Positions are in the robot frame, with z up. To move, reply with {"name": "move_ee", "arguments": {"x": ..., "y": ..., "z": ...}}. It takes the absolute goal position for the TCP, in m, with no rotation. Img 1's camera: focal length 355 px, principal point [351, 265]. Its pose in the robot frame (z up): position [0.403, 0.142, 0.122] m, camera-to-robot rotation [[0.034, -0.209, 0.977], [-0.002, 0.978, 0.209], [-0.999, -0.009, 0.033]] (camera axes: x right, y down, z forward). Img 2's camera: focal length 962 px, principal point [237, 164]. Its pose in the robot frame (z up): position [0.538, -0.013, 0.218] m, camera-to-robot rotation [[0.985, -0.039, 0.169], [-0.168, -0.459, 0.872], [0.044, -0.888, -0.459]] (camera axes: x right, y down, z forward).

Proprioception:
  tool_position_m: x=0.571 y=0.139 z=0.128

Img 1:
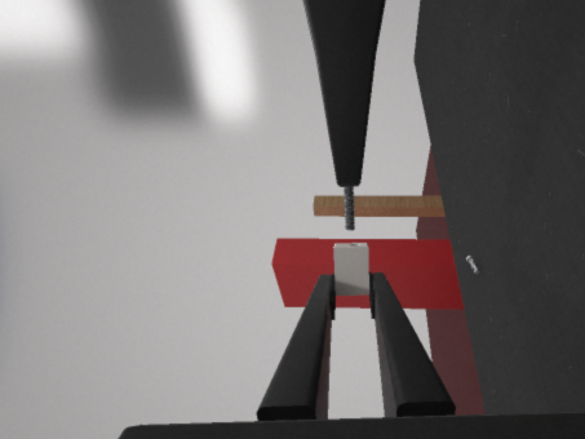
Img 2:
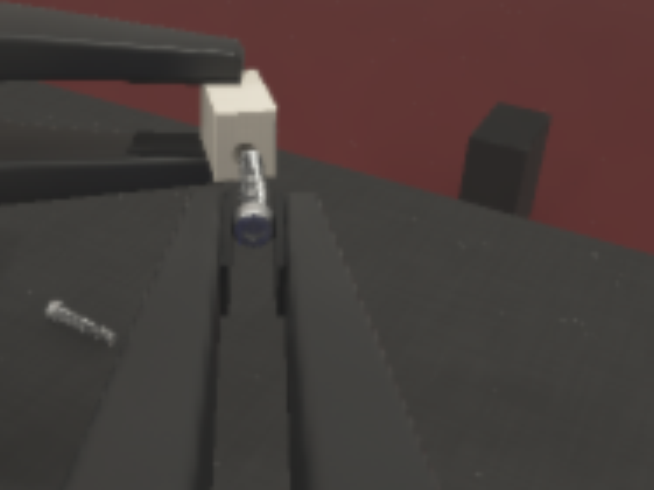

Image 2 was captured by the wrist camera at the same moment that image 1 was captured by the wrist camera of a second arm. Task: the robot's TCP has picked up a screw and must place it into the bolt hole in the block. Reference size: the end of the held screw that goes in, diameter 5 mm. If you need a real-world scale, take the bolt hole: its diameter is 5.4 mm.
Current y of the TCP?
0.139
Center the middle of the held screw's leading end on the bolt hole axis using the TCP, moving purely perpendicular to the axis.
{"name": "move_ee", "arguments": {"x": 0.571, "y": 0.139, "z": 0.126}}
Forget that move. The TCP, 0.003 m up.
{"name": "move_ee", "arguments": {"x": 0.571, "y": 0.139, "z": 0.131}}
